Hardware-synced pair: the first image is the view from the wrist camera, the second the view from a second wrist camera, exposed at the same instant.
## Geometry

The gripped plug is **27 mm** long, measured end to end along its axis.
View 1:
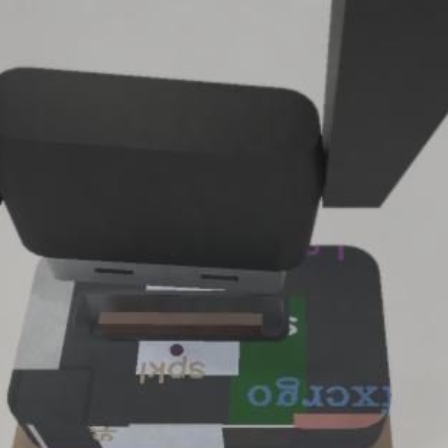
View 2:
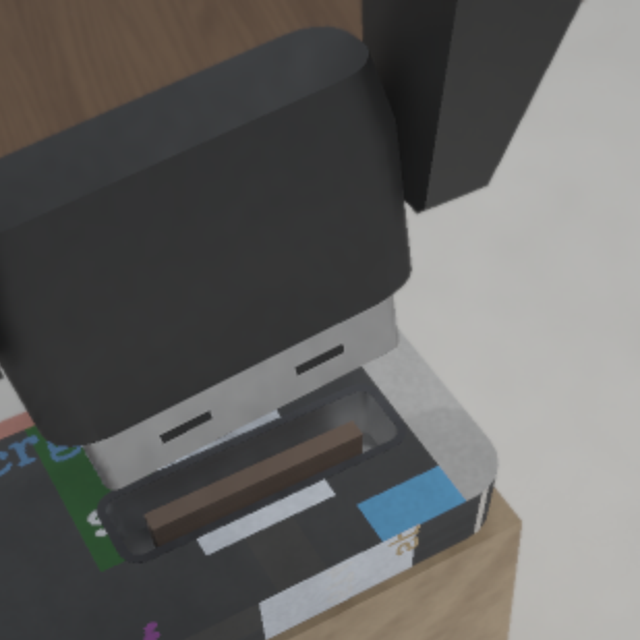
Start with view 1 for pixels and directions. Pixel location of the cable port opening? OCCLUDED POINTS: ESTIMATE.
(180, 315)
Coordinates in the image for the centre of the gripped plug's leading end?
(170, 264)
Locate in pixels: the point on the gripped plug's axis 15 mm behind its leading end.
(162, 191)
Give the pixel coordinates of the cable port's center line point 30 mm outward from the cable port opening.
(149, 150)
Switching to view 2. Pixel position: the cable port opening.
(255, 468)
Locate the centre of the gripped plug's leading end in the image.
(244, 396)
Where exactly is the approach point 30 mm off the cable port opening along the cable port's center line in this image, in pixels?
(221, 233)
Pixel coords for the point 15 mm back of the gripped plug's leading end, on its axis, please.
(201, 262)
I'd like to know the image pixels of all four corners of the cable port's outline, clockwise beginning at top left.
(102, 504), (365, 387), (402, 434), (132, 559)
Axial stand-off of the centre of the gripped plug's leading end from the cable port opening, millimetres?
11 mm
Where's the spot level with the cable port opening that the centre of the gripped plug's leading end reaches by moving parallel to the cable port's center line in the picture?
(255, 468)
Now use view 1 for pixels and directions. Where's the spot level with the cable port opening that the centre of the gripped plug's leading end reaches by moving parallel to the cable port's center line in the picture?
(179, 315)
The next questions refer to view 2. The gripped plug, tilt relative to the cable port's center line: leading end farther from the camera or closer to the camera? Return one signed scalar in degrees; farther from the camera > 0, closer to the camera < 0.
-6
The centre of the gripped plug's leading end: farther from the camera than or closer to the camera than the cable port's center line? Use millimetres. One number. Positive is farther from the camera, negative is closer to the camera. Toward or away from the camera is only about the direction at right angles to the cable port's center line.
0
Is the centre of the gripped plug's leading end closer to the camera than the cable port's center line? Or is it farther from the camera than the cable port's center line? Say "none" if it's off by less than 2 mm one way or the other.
none
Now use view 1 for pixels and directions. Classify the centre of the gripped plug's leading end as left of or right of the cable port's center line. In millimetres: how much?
0 mm
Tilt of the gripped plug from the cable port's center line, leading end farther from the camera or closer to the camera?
Farther
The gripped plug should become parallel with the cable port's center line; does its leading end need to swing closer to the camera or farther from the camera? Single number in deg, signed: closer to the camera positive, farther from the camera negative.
9
